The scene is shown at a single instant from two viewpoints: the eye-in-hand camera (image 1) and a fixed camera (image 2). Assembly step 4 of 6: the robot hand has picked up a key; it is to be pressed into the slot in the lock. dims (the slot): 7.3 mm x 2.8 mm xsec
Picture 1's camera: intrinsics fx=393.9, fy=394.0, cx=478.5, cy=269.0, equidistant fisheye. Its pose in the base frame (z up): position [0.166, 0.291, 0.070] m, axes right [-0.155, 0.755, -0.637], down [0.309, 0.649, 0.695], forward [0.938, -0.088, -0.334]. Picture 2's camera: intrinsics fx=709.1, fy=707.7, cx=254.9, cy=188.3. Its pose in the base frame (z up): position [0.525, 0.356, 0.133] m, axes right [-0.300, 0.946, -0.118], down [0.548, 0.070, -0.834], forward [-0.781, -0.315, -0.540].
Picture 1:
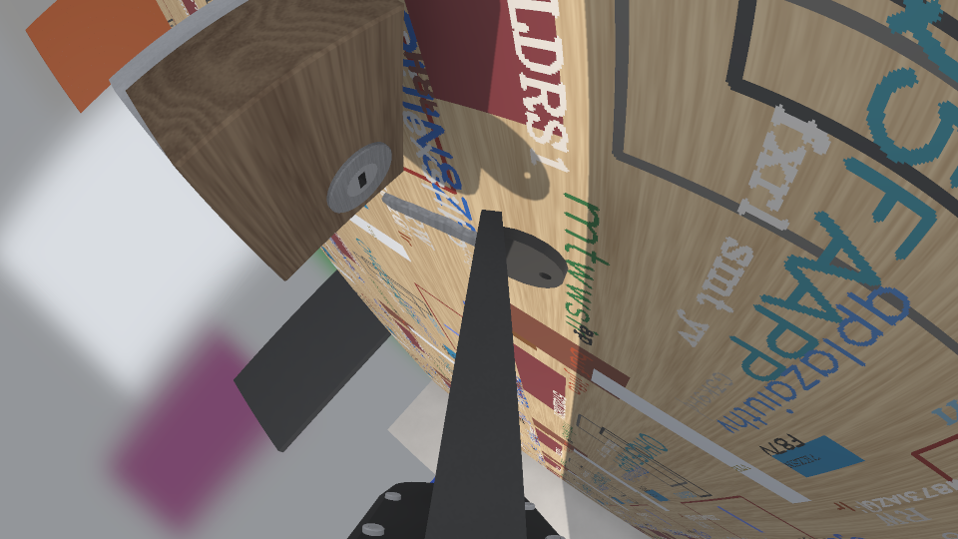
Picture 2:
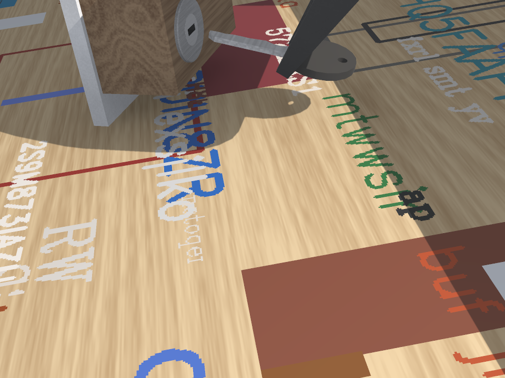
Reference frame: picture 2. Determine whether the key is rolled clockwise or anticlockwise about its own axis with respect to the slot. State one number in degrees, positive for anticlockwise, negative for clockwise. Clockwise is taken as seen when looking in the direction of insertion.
+2
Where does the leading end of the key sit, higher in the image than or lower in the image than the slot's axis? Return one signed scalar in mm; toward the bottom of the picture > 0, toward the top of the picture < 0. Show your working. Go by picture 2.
Leading end at (209, 33), slot at (191, 29)
Gap along the axis ≈ 8.4 mm
Pushed straight in, it lands at (190, 33)
Its miss has a component of 4.3 px toward the bottom of the picture
Scale that way ≈ 2.52 px/mm
Offset = 4.3 / 2.52 = 1.7 mm
Answer: +1.7
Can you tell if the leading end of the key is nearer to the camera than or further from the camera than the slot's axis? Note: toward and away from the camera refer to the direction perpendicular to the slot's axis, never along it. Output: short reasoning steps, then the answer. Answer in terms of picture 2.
Picture 2: leading end at (209, 33), slot at (191, 29)
Picture 1: leading end at (383, 196), slot at (362, 180)
Let g be the gap along the axis, d the offset away from picture 2's camera, and s the offset downward in picture 2
s ≈ 1.7 mm
In picture 2 it looks 7.1 mm out along the axis: 0.91 g + 0.4 d = 7.1
In picture 1 it looks 8.5 mm out along the axis: 0.9 g - 0.34 d + 0.28 s = 8.5
Solving: g = 8.4 mm, d = -1.4 mm
Answer: Nearer
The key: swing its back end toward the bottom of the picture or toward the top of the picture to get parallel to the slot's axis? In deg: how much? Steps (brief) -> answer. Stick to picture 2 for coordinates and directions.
Leading end at (209, 33)
50 mm back along its center line: (330, 61)
If it were straight, that would be at (331, 34)
The difference has a component of 27.9 px toward the bottom of the picture
At about 2.63 px/mm, that's 27.9 / 2.63 = 10.6 mm
Its back end leans asin(10.6 / 50) = 12° that way, so its leading end points toward the top of the picture
Answer: Up, 12°
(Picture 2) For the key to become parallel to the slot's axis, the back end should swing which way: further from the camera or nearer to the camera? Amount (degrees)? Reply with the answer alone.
Nearer, 10°
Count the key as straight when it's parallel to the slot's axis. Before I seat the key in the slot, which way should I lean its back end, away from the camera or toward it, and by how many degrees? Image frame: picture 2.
Toward the camera, by 10 degrees.
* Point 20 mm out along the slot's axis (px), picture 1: (408, 219)
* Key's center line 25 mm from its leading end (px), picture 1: (456, 229)
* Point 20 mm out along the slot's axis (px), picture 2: (237, 29)
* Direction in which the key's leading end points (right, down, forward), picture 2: [-0.97, -0.24, 0.10]
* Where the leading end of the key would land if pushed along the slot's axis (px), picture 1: (365, 181)
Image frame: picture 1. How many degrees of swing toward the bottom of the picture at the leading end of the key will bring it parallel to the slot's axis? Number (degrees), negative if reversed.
-16
